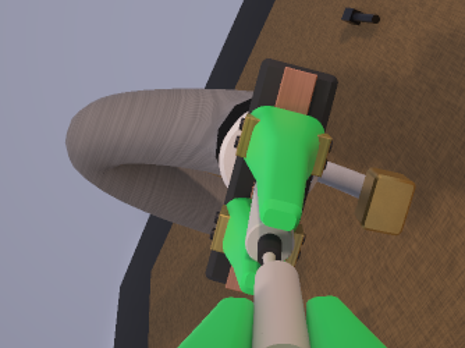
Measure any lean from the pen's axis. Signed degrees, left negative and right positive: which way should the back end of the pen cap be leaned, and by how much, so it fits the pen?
-2°
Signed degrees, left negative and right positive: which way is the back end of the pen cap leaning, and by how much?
+2°
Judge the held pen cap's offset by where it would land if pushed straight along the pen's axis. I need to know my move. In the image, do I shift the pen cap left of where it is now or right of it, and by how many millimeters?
Left of it, 2.2 mm
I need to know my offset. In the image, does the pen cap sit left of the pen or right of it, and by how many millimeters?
Right of it, 2.2 mm
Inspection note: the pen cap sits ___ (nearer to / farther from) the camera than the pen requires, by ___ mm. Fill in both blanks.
Farther from, 2.0 mm
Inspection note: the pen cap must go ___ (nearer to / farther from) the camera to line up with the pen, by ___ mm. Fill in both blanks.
Nearer to, 2.0 mm
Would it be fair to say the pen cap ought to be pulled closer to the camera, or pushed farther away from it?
pulled
